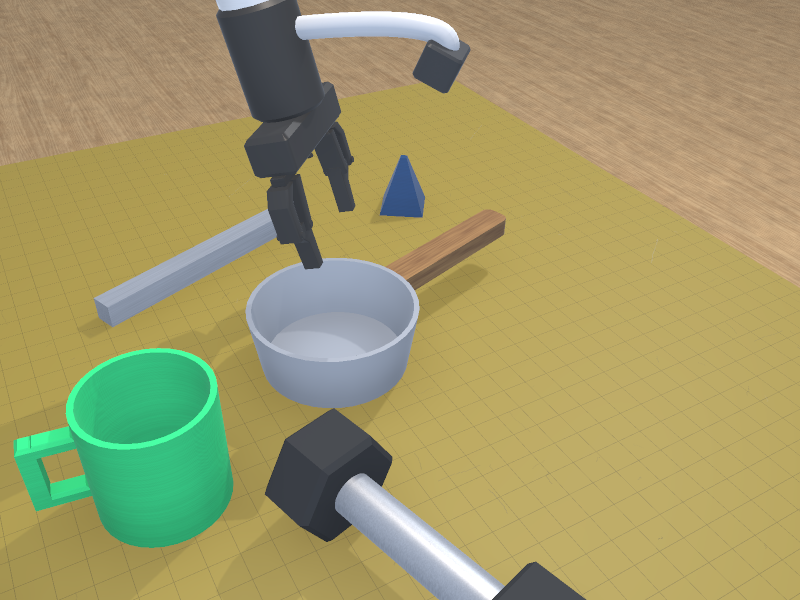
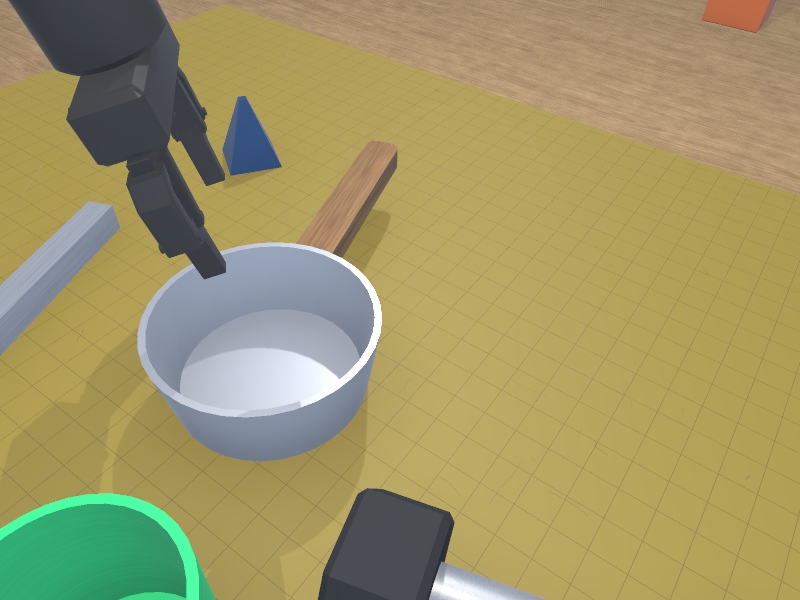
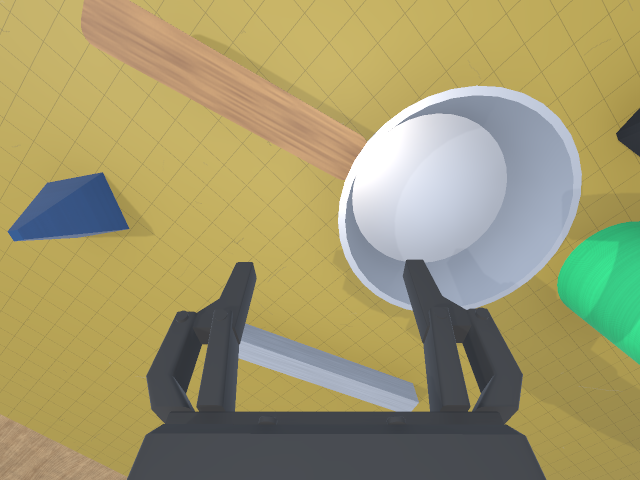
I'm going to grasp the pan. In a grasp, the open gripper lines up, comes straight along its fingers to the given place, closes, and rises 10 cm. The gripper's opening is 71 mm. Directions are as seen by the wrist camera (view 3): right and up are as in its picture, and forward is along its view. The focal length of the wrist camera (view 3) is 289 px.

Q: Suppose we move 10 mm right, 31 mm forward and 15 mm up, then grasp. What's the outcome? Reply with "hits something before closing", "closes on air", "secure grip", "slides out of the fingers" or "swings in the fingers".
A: swings in the fingers

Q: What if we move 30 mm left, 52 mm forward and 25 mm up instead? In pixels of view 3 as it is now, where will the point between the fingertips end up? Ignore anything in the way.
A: (281, 223)

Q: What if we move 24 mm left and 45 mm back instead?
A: (257, 284)

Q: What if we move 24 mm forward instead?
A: (327, 265)
